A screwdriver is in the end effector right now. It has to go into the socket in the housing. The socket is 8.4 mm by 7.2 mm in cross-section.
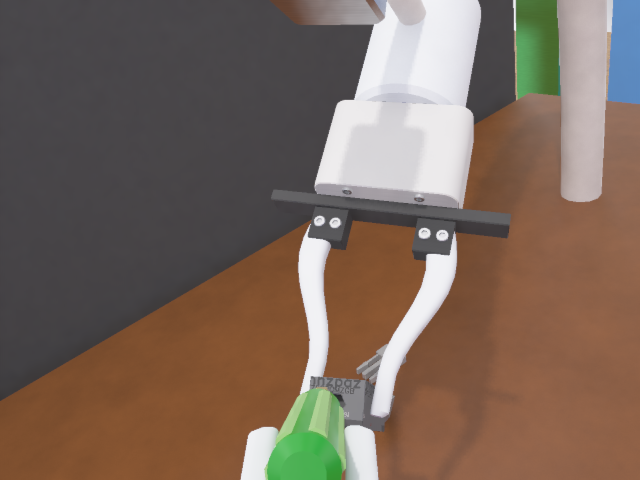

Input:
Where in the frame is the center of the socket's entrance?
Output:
(334, 403)

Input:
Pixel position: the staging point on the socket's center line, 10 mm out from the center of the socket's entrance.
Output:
(328, 401)

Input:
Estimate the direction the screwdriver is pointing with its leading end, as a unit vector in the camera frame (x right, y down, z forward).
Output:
[0.02, 0.13, 0.99]

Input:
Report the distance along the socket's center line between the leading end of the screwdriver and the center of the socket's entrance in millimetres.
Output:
Can't tell exactly from nearly end-on: roughly 0 to 20 mm. A side view would settle it.

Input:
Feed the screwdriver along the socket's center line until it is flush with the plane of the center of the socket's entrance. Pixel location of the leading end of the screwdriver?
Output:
(325, 396)

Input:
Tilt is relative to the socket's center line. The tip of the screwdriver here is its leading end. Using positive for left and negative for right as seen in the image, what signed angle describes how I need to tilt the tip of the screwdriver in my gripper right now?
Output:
-12°

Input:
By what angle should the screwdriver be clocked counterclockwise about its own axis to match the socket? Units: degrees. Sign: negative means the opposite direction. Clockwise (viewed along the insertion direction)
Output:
-5

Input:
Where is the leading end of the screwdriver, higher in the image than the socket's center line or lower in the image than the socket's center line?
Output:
higher

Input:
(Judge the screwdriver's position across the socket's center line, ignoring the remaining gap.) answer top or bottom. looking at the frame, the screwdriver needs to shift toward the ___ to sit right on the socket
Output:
bottom

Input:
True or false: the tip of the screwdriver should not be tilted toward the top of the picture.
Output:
True

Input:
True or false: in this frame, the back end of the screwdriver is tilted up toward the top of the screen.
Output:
False

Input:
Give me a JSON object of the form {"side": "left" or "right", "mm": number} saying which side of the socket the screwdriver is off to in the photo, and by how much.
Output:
{"side": "left", "mm": 4.0}
